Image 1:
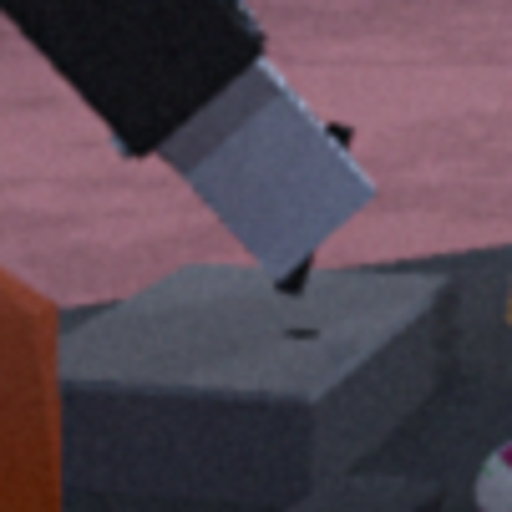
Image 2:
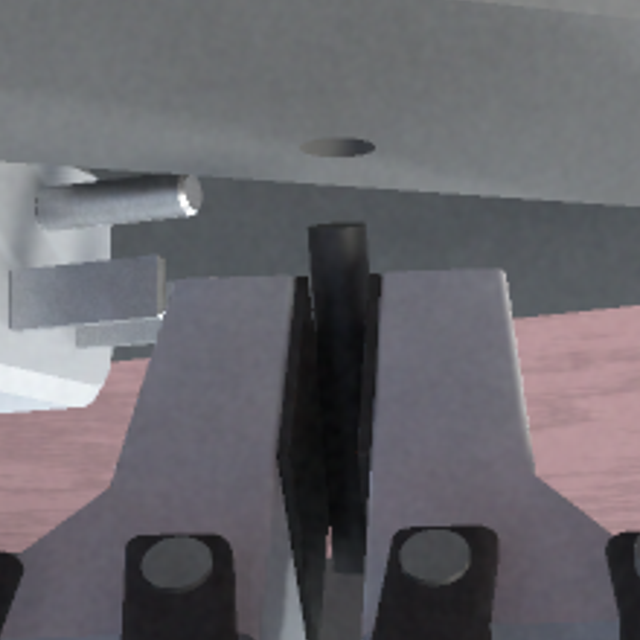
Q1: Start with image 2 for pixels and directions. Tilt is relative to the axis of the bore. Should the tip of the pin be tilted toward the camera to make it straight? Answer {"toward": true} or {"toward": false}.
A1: {"toward": false}
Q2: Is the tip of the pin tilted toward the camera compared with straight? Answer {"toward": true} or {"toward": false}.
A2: {"toward": true}
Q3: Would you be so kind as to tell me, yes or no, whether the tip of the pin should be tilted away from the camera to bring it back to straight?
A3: Yes
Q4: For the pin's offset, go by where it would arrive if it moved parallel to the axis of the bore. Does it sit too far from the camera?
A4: No.
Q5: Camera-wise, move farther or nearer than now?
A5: Farther
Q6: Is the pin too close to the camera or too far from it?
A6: Too close
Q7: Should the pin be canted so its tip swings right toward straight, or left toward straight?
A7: Right
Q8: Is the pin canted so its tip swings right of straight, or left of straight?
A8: Left
